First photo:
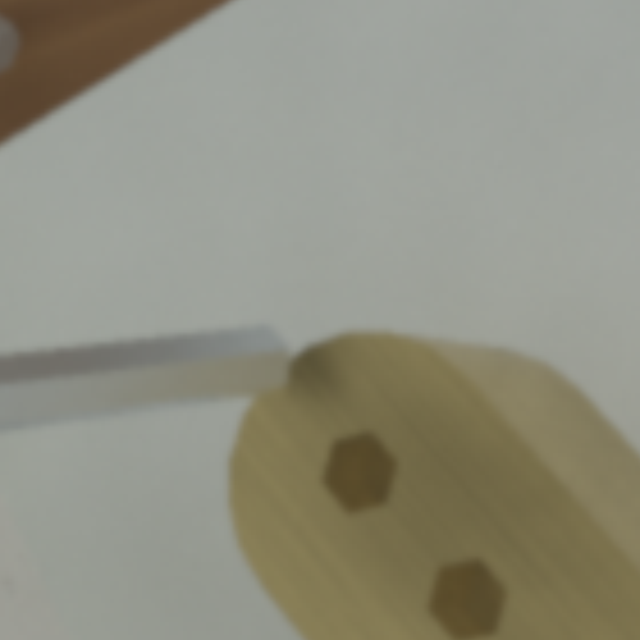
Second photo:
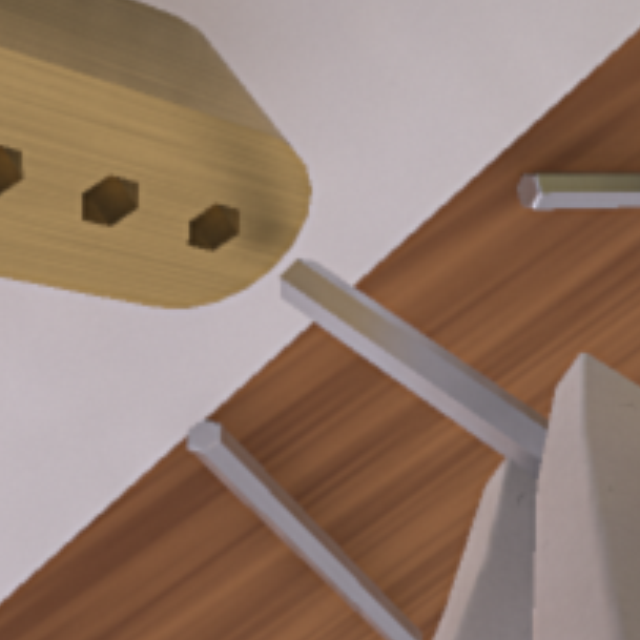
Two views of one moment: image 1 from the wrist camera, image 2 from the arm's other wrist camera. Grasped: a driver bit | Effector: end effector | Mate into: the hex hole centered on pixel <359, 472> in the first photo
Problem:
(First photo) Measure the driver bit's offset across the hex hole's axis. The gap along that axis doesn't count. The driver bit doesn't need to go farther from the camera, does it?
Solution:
No, it doesn't.
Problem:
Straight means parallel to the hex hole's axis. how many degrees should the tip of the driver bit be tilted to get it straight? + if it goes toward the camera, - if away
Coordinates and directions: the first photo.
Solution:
-11.8°
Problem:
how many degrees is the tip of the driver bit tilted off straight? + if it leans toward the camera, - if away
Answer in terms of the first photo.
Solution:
+11.8°
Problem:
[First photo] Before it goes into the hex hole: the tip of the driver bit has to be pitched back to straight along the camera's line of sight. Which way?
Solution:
Away from the lens
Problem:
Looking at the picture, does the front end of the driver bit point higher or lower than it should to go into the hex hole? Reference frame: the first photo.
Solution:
higher
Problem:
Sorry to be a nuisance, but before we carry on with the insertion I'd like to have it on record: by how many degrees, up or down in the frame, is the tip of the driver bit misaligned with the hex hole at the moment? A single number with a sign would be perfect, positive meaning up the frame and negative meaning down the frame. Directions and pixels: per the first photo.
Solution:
+8.6°
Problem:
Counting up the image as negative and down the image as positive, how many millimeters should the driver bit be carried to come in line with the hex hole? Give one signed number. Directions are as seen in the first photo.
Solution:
+7 mm
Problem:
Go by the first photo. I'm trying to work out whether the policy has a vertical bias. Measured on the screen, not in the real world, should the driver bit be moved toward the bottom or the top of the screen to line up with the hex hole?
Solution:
Bottom
